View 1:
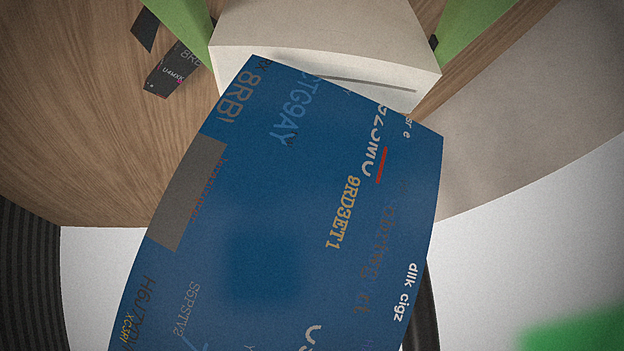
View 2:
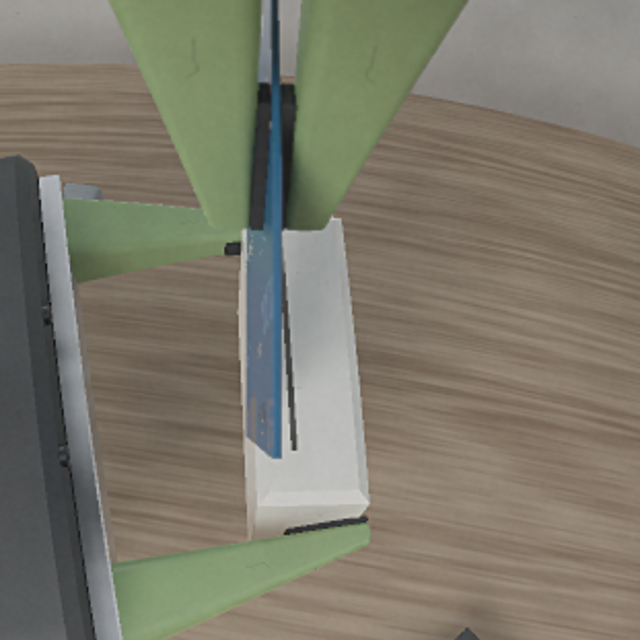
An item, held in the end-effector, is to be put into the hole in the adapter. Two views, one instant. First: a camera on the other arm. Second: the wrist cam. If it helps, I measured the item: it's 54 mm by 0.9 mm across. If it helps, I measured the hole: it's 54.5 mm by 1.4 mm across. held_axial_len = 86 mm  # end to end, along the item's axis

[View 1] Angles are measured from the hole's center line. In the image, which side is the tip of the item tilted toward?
Right
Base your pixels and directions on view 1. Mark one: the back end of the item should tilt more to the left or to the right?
right
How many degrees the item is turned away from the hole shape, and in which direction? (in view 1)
2° clockwise
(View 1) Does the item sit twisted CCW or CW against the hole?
It sits twisted 2° CW.
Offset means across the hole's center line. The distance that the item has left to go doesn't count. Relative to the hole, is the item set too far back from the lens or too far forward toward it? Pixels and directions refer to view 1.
Too far forward toward the lens, 8.4 mm.
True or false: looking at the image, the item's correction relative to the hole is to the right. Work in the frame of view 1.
False
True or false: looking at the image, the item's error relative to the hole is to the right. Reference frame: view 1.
True
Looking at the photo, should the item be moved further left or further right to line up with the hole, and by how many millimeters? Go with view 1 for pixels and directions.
Further left, 3.3 mm
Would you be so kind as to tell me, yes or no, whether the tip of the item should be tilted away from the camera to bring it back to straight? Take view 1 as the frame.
No
